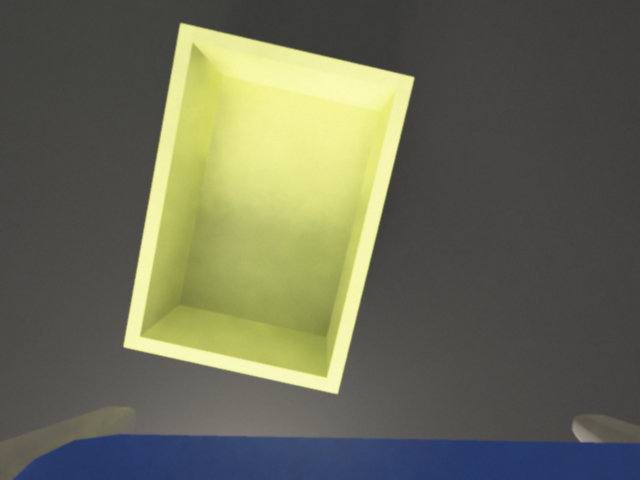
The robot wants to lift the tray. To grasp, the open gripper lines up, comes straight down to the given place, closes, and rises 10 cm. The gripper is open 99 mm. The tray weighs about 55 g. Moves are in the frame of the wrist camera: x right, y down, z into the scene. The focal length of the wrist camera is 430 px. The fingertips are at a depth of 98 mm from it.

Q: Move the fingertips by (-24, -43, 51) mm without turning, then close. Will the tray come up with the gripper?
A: Yes.

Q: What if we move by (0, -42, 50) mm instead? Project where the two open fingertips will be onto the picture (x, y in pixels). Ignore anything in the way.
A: (197, 234) and (487, 238)

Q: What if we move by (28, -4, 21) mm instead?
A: (269, 369) and (629, 375)
